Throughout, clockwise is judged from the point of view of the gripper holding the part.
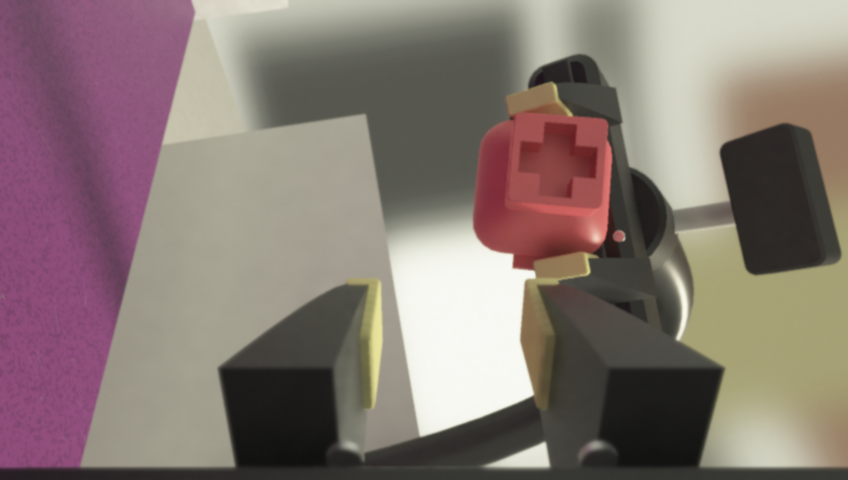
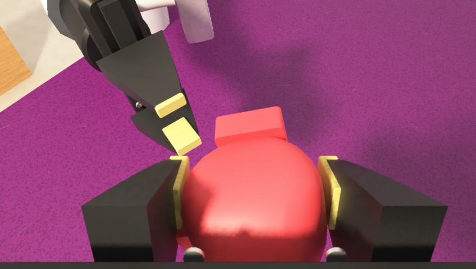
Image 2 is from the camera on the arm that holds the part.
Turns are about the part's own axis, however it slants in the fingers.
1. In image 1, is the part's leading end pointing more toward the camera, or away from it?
toward
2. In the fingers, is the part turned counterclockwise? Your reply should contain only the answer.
yes
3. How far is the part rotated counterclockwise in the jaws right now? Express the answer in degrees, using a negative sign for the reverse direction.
14
